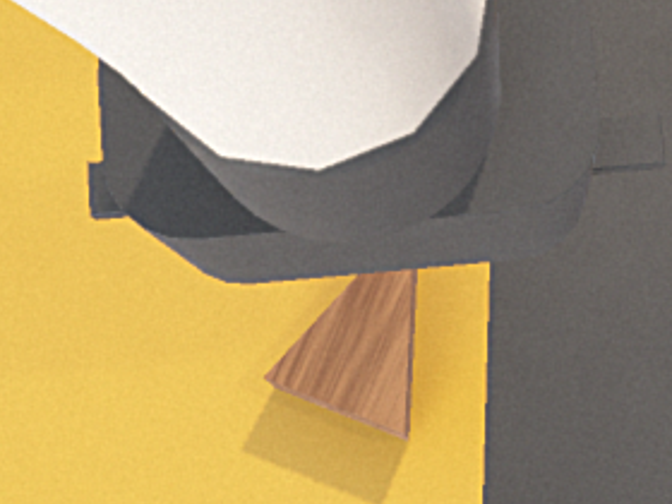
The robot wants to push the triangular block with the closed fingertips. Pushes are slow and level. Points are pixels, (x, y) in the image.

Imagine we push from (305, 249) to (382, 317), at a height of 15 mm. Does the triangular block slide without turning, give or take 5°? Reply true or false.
false
